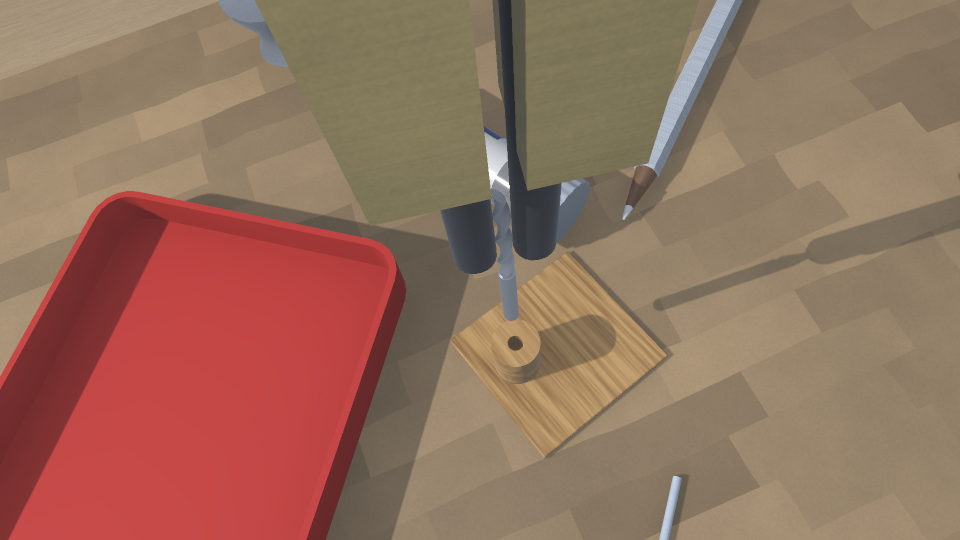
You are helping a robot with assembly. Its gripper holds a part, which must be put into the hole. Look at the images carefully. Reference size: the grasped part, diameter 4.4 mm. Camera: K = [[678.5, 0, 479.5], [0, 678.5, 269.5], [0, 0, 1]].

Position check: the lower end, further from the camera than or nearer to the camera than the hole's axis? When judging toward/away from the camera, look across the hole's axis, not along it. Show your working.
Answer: Lower end at (511, 314), hole at (515, 342)
Gap along the axis ≈ 15.6 mm
Pushed straight in, it lands at (513, 332)
Its miss has a component of 10.7 px further from the camera
Scale that way ≈ 3.06 px/mm
Offset = 10.7 / 3.06 = 3.5 mm
=> Further

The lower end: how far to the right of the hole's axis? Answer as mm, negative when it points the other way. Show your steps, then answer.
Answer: Lower end at (511, 314), hole at (515, 342)
Gap along the axis ≈ 15.6 mm
Pushed straight in, it lands at (513, 332)
Its miss has a component of 1.1 px to the left
Scale that way ≈ 3.22 px/mm
Offset = 1.1 / 3.22 = 0.3 mm
=> -0.3
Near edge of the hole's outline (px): (516, 350)
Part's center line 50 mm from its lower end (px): (502, 233)
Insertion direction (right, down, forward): [0.08, 0.42, 0.90]
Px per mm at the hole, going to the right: 3.2
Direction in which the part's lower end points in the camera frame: [0.08, 0.42, 0.90]
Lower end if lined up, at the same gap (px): (513, 325)
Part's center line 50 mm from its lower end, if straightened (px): (502, 233)
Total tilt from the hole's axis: 0 degrees
